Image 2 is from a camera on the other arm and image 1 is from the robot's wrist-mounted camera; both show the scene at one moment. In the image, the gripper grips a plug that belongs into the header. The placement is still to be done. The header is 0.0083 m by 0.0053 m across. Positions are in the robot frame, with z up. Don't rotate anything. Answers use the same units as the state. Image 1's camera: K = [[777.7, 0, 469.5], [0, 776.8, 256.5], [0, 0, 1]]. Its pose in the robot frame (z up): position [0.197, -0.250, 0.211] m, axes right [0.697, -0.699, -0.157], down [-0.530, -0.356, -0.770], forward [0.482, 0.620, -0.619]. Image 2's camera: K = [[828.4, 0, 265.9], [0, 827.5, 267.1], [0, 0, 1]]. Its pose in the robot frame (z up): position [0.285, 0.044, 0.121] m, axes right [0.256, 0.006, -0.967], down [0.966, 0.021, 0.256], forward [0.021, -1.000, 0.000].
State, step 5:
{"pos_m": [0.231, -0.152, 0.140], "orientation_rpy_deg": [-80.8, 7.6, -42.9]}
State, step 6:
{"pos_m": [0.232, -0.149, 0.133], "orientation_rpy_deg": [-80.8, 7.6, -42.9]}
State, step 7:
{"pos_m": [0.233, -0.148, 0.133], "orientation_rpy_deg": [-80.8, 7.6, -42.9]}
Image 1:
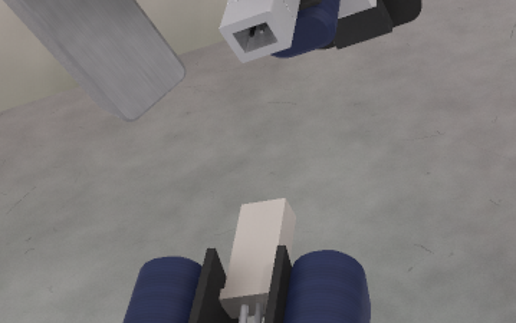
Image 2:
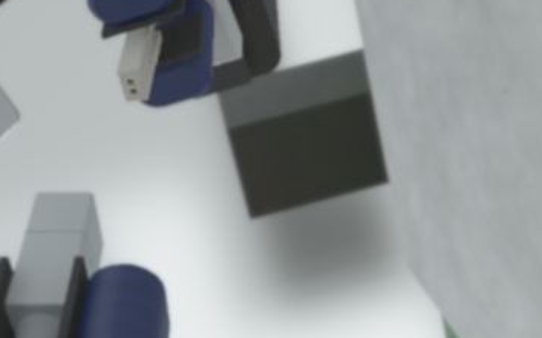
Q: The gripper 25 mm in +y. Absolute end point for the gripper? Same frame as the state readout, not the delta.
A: [0.233, -0.123, 0.133]

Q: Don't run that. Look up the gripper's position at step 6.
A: [0.232, -0.149, 0.133]
